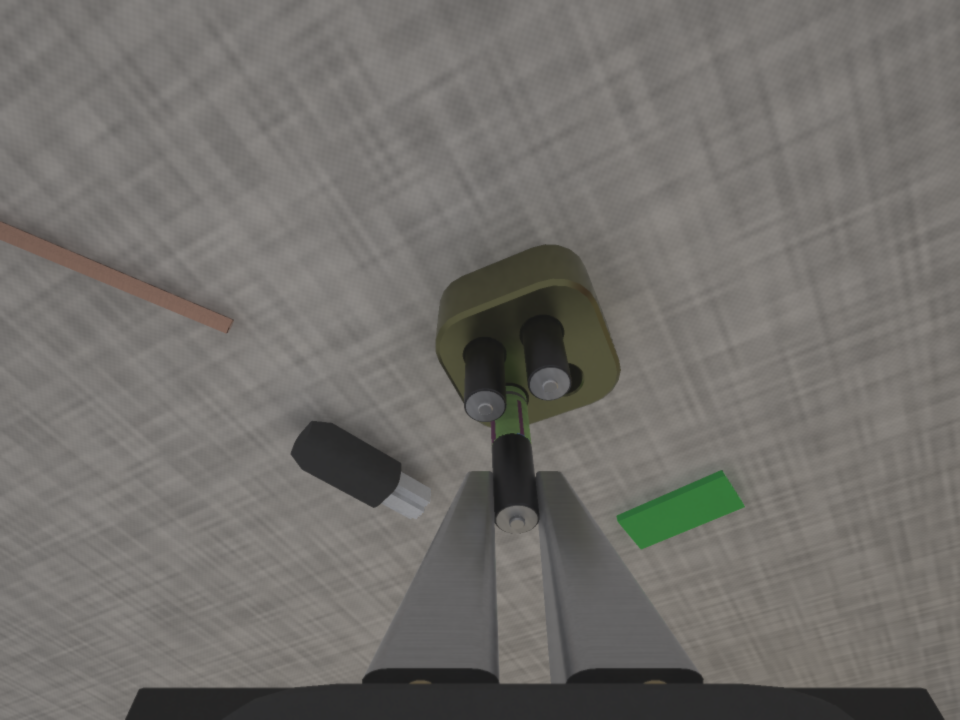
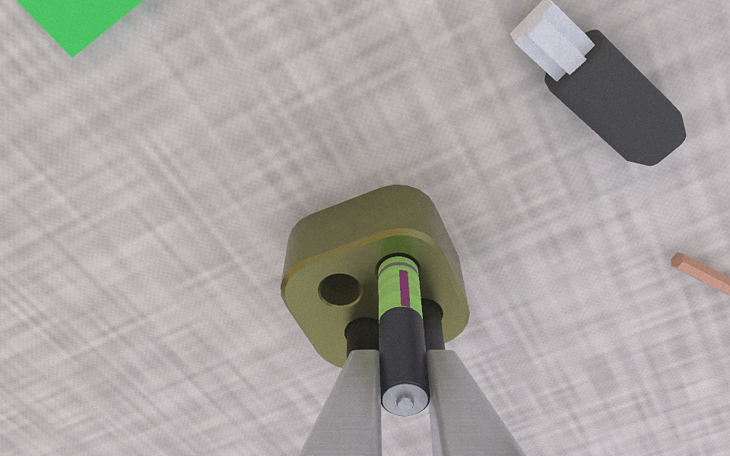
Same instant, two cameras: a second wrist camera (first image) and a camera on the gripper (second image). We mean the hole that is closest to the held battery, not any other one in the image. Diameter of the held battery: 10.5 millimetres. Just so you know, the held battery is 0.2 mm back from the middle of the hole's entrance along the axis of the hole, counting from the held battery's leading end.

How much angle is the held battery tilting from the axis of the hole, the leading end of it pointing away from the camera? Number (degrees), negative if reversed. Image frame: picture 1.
-1
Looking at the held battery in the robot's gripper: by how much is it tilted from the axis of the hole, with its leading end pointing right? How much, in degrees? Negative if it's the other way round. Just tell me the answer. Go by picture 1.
0
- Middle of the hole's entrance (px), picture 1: (508, 399)
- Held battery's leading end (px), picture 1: (508, 399)
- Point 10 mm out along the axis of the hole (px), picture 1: (509, 421)
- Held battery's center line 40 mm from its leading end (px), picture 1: (515, 506)
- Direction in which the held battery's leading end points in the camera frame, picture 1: [-0.01, -0.57, 0.82]
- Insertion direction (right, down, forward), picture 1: [0.00, -0.56, 0.83]
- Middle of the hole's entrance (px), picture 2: (397, 271)
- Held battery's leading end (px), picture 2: (398, 271)
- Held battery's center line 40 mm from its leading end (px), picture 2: (404, 385)
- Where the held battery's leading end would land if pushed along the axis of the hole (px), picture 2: (398, 271)
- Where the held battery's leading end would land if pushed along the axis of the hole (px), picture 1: (508, 399)
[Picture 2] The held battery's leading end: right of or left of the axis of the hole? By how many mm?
0 mm
